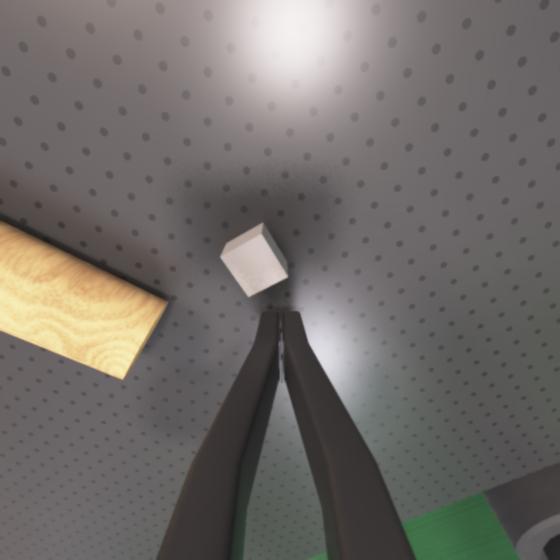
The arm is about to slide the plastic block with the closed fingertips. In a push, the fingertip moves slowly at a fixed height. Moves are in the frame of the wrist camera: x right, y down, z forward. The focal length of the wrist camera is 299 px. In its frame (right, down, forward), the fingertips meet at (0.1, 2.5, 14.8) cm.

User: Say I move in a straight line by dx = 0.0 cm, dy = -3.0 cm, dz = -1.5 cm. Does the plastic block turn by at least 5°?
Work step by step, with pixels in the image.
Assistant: The push goes from (281, 330) to (281, 269).
In the image, it goes mostly up.
The center of mass is at (255, 259).
The push's line passes right of the center of mass.
Pushing up, right of the center of mass, turns it counterclockwise.
Answer: Yes.

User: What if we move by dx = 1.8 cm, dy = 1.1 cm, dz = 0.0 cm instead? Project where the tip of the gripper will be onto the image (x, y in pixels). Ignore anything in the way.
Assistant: (317, 354)
